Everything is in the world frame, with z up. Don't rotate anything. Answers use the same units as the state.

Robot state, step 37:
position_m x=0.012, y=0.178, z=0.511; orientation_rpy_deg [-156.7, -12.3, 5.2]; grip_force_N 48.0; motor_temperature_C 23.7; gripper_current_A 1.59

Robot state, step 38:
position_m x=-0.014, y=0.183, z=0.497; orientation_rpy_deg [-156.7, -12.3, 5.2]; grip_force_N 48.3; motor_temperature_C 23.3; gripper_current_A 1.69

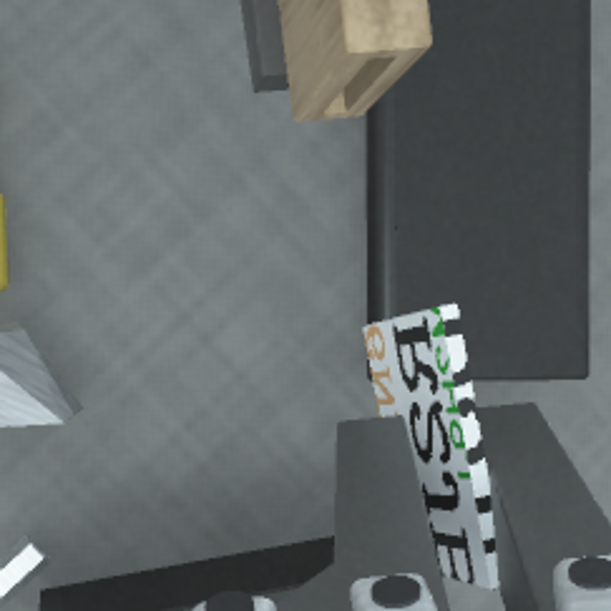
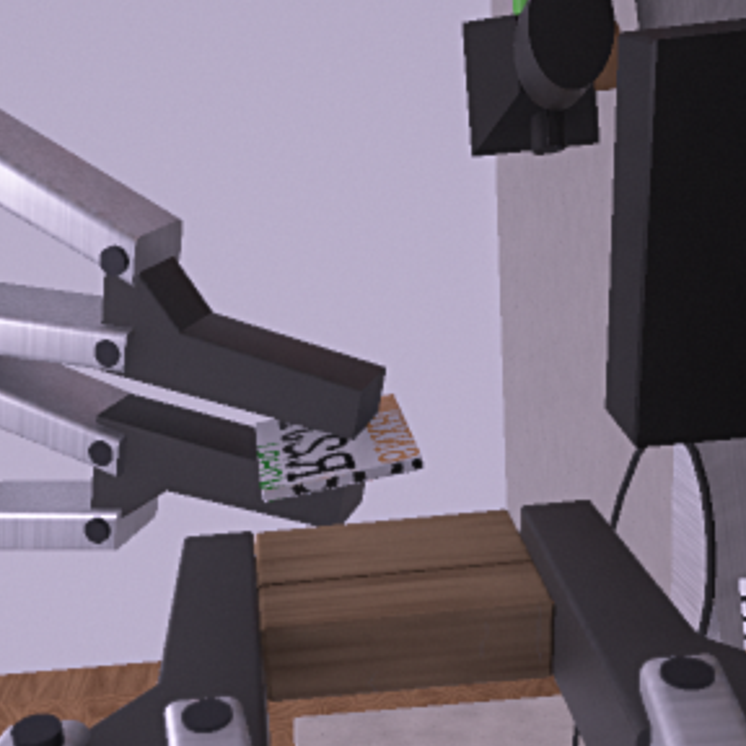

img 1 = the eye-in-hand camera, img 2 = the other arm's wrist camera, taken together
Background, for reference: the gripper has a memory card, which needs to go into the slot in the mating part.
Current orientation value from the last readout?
[-156.7, -12.3, 5.2]
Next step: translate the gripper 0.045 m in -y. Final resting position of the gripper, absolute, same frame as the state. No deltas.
x=-0.014, y=0.138, z=0.497
